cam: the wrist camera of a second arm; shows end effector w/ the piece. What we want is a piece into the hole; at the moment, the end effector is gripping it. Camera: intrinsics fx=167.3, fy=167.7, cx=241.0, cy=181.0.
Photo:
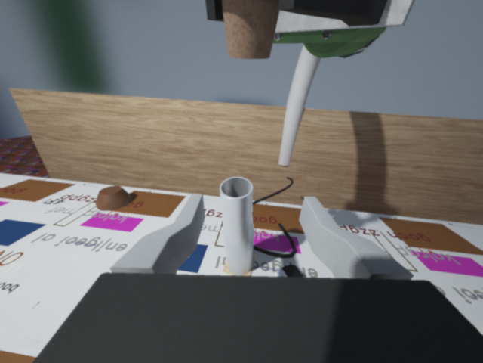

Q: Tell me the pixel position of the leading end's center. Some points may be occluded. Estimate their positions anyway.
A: (249, 56)
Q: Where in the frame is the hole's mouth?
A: (236, 186)
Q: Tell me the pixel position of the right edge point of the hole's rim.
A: (251, 186)
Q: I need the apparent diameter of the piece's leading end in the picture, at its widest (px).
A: 41 px
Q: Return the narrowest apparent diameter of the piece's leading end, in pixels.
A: 5 px
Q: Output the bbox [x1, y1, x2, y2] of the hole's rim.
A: [221, 177, 250, 197]
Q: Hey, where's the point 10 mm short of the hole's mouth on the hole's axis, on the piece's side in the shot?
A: (235, 177)
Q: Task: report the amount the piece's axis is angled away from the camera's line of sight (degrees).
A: 85.0°
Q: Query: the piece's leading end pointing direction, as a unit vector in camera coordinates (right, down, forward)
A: [-0.02, 0.75, 0.67]
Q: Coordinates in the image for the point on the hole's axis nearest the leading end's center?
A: (230, 56)
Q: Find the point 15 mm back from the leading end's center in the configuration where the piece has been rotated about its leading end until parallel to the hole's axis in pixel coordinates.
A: (249, 15)
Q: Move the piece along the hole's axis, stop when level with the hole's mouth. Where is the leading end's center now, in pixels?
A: (247, 188)
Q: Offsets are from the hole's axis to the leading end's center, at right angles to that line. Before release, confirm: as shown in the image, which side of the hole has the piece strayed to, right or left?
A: Right
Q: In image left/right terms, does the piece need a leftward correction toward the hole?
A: Yes
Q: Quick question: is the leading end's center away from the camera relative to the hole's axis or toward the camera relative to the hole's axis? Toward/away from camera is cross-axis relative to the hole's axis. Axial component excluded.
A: Toward
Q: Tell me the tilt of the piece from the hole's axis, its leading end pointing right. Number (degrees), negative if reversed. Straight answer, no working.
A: -2.1
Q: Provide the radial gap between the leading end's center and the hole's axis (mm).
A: 10 mm
